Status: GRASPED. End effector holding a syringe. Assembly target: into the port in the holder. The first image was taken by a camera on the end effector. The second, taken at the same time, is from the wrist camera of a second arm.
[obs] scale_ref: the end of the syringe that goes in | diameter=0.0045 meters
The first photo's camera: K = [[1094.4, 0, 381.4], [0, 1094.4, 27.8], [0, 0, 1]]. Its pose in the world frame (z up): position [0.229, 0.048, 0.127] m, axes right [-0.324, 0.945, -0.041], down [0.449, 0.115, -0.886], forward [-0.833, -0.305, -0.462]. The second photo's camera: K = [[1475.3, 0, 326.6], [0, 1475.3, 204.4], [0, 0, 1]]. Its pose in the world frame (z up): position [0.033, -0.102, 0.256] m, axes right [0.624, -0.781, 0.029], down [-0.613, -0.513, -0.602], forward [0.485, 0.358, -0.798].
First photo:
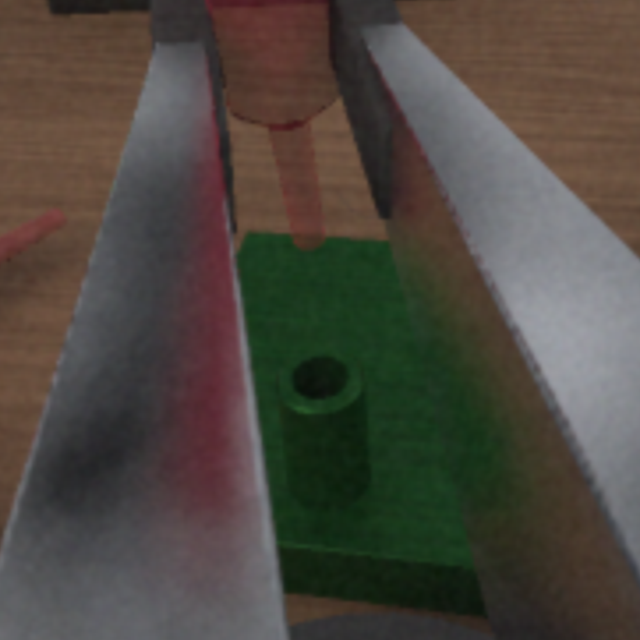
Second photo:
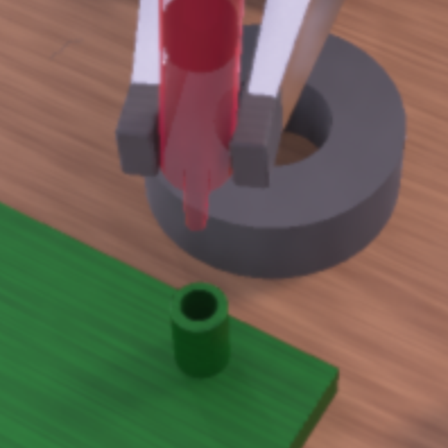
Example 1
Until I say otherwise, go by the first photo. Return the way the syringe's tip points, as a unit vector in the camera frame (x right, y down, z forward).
[0.12, 0.90, 0.41]
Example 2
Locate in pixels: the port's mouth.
x=320, y=377
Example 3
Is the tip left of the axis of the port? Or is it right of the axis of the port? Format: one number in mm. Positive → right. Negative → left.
0.3
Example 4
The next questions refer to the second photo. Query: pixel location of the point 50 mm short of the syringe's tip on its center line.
x=200, y=39
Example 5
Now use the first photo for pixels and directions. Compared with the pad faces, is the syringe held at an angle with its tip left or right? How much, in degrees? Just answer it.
Right, 7 degrees
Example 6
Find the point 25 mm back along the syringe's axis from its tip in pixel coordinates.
x=273, y=37
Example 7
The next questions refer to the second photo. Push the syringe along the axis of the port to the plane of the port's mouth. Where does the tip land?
x=200, y=295
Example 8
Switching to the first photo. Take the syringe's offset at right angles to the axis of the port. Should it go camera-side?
No.
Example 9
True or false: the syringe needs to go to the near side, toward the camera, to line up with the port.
False
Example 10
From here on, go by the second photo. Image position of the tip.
x=195, y=222
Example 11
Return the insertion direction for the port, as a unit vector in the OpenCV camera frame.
[-0.03, 0.60, 0.80]
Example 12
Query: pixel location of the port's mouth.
x=198, y=305
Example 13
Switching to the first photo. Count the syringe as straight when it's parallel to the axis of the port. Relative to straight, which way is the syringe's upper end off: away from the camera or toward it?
Its upper end is off away from the camera.
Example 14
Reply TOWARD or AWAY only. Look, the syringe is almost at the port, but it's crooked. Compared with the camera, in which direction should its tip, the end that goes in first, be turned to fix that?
AWAY
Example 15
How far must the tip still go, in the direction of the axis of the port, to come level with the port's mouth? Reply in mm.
22.9 mm
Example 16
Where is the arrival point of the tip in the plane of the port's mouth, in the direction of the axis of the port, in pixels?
x=323, y=390
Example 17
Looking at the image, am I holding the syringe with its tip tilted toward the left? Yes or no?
No
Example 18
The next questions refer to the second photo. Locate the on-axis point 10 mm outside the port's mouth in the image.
x=196, y=274
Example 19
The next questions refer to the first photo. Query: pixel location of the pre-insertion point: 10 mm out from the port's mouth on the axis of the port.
x=314, y=314
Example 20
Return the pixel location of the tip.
x=309, y=239
